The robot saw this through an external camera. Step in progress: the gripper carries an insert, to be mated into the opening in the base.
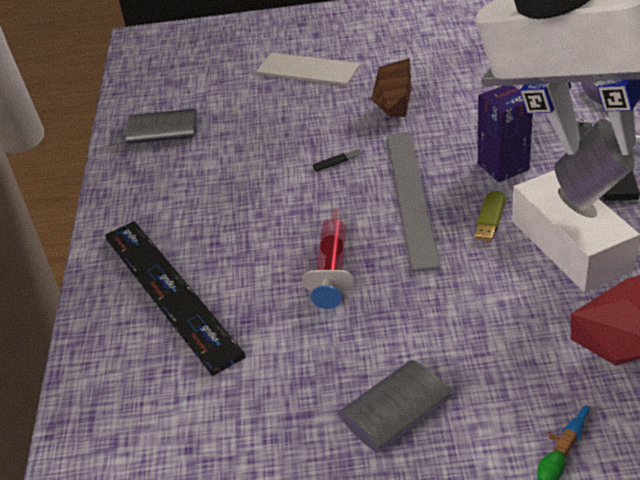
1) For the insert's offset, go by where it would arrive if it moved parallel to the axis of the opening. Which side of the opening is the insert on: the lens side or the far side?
the lens side
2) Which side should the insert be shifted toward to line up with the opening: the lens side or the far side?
the far side
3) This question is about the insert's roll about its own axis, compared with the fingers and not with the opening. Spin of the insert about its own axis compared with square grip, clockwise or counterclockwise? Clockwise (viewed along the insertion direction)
Clockwise
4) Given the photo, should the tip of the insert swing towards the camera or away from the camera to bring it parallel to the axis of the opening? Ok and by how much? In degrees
19.4° towards
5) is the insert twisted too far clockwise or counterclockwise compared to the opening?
counterclockwise
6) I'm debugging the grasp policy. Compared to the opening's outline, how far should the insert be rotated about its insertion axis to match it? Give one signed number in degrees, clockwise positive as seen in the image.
2.9°
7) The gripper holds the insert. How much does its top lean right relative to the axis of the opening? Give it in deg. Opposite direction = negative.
25.4
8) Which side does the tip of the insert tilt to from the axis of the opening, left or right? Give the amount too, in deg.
25.4° left
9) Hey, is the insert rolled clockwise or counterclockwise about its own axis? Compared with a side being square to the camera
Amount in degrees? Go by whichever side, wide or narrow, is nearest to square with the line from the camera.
17.9° clockwise
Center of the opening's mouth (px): [577, 202]
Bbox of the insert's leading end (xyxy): [554, 161, 587, 210]
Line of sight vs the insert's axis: 40.1°
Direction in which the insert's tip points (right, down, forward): [-0.26, 0.40, 0.88]
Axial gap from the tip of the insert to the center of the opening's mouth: 19.2 mm
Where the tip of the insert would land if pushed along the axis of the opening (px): [568, 208]
